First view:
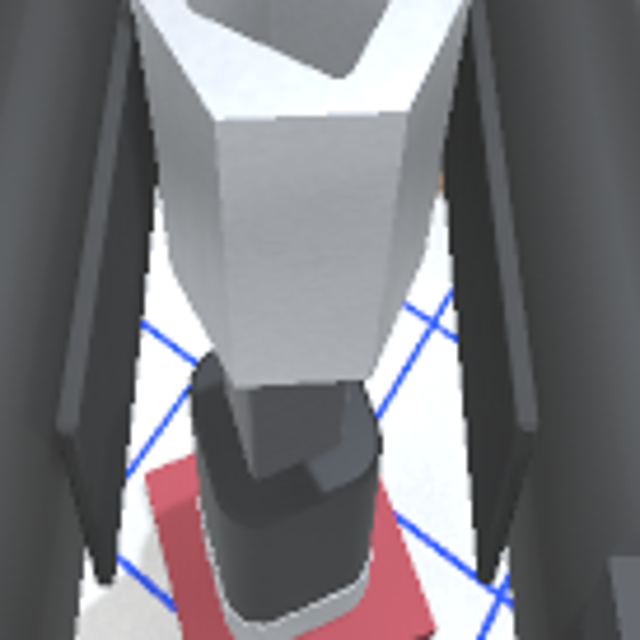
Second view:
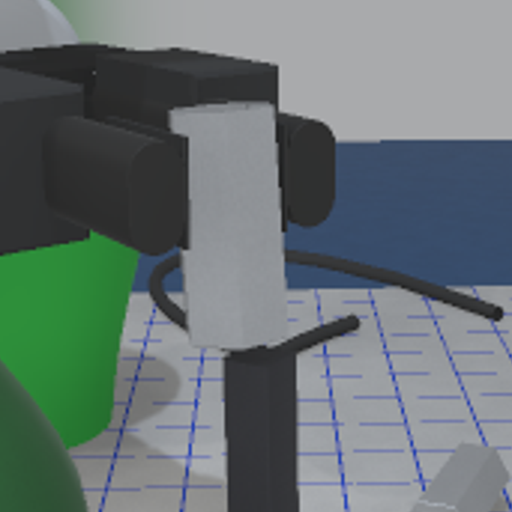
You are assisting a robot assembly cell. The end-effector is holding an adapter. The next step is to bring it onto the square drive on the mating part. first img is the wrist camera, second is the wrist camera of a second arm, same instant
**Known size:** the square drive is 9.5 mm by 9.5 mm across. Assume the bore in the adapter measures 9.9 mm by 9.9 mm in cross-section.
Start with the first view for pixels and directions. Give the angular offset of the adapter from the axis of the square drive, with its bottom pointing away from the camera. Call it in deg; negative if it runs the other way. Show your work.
If it were straight, the adapter would be seen about 25° from end-on
It's seen about 21° from end-on
Its tail end leans 25 - 21 = 4° nearer to the camera, so its bottom points further from the camera
Answer: 4

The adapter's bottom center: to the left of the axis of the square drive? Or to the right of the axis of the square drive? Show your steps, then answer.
Bottom at (298, 263), square drive at (283, 218)
Gap along the axis ≈ 2.5 mm
Pushed straight on, it lands at (298, 279)
Its miss has a component of 15.1 px to the right
Scale that way ≈ 12.75 px/mm
Offset = 15.1 / 12.75 = 1.2 mm
Answer: right

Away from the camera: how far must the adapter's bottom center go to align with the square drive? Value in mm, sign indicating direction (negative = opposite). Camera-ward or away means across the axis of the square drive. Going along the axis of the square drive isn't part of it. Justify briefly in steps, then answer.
The first view: bottom at (298, 263), square drive at (283, 218)
The second view: bottom at (237, 336), square drive at (259, 355)
Let g be the gap along the axis, d the offset away from the first view's camera, and s the offset to the right in the first view
s ≈ 1.2 mm
In the first view it looks -3.2 mm out along the axis: 0.46 g + 0.89 d - 0.01 s = -3.2
In the second view it looks 3.5 mm out along the axis: 0.95 g - 0.27 d - 0.19 s = 3.5
Solving: g = 2.5 mm, d = -4.9 mm
Answer: 4.9

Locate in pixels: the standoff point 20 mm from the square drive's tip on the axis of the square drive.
(283, 76)

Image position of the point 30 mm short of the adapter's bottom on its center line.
(302, 61)

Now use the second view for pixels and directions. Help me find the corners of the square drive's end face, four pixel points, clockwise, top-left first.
(220, 358), (252, 343), (298, 352), (266, 368)

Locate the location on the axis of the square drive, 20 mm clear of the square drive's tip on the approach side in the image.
(256, 242)

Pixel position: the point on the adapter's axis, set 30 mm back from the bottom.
(224, 164)

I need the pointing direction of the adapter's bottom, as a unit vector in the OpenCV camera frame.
[0.07, 0.95, 0.29]

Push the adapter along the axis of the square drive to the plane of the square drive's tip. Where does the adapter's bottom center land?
(237, 349)

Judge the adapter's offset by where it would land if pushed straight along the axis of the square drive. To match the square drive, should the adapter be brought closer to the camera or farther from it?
Closer

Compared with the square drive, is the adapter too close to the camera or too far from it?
Too far

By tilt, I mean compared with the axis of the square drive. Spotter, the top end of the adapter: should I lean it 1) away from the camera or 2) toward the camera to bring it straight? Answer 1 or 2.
2

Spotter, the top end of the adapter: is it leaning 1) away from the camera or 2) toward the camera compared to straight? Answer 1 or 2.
1
